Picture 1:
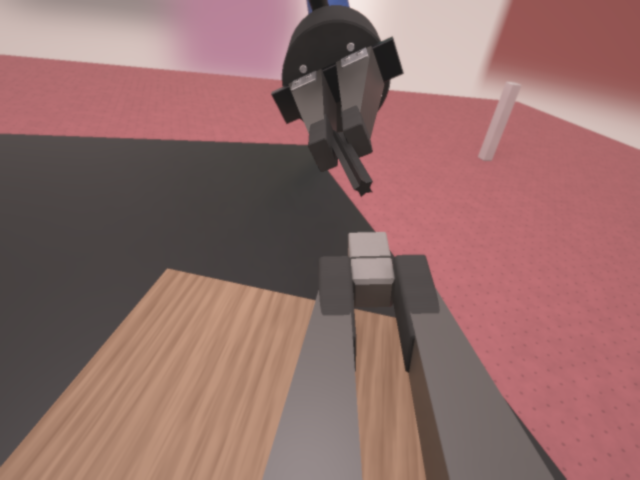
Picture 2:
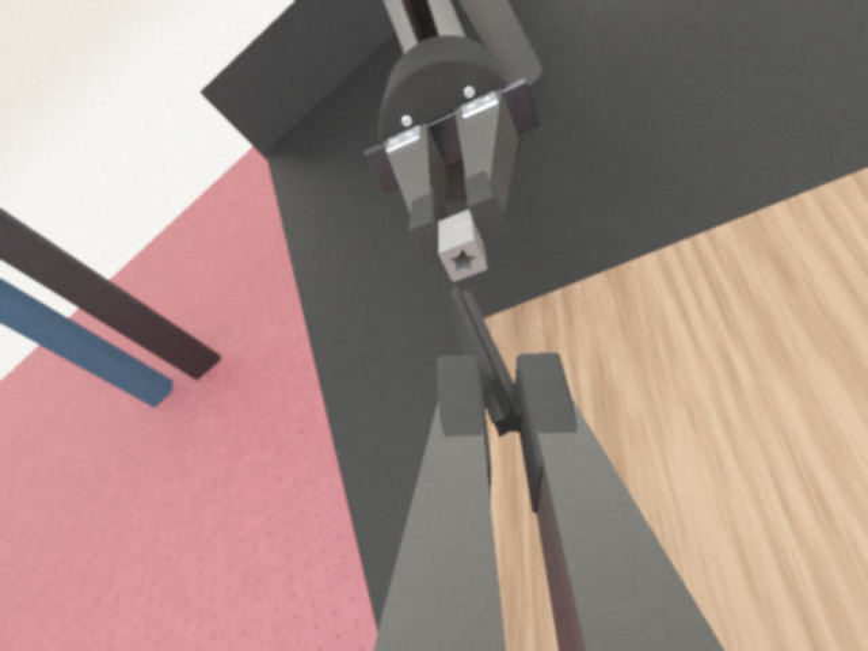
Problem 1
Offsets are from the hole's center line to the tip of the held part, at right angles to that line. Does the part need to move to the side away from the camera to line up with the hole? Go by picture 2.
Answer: Yes
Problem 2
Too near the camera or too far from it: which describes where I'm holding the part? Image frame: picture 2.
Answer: Too near the camera.
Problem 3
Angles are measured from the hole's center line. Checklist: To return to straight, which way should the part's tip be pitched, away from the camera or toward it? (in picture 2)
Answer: The tip should be pitched 2° toward the camera.
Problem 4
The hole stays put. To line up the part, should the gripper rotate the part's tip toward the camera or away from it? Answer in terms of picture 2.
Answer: Rotate the tip 2° toward the camera.
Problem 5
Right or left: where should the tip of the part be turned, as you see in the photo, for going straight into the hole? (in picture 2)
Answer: right
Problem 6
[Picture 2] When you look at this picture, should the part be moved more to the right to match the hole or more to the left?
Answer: right
